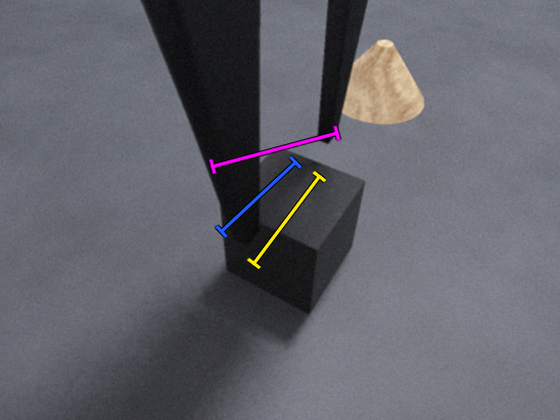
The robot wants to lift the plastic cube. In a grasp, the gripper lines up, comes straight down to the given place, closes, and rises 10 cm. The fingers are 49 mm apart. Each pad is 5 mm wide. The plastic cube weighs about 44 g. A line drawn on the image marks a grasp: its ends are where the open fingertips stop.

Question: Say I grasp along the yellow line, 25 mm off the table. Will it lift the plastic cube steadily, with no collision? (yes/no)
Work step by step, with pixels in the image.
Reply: Open fingertips: (253, 263) and (319, 176)
Way in: clear.
The fingers overlap it by 12 mm from their tips.
Width at the pads: 36 mm
Once gripped, the pads press on it head-on.
Weight: about 44 g
Center of mass: (292, 227), 1 mm horizontally from the middle of where it's gripped
The pads can hold that.
Answer: yes
